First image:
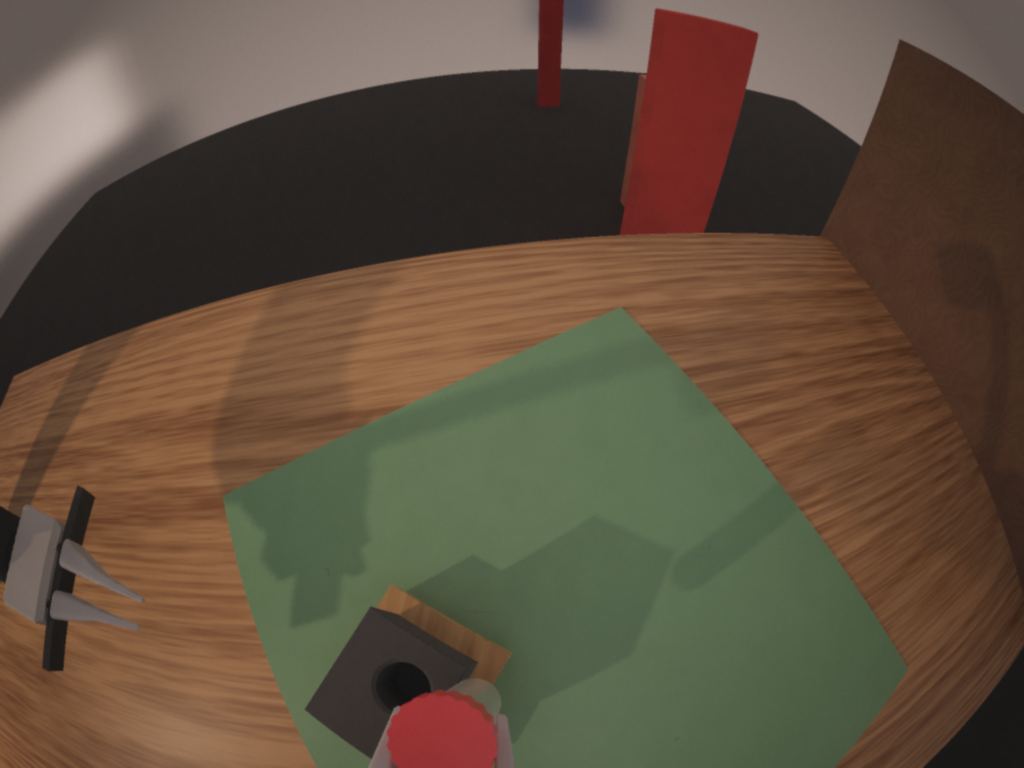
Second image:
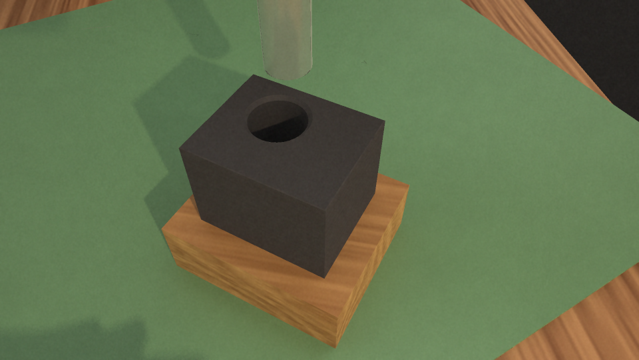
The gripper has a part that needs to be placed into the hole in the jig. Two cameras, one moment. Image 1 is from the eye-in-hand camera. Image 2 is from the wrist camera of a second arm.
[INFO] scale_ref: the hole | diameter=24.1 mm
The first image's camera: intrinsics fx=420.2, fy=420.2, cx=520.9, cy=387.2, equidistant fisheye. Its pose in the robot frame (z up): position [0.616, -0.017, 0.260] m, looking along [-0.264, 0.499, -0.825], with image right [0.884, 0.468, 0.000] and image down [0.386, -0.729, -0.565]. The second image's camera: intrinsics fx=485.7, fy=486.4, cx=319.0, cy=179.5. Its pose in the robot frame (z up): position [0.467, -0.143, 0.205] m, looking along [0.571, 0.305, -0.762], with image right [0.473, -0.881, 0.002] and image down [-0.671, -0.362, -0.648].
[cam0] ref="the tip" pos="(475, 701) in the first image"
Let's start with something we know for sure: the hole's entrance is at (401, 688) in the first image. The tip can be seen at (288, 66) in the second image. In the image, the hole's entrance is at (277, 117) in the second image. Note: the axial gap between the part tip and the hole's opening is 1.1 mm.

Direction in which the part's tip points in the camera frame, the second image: [0.00, 0.65, 0.76]
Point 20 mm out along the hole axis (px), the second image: (274, 75)
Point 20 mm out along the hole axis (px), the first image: (387, 693)
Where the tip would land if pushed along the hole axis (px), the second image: (288, 68)
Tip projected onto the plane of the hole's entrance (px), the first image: (475, 701)
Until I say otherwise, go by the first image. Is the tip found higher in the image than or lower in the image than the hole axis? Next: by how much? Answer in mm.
Lower, 2.7 mm
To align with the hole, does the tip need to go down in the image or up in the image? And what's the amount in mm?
Up, 2.7 mm
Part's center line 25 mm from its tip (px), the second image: (285, 13)
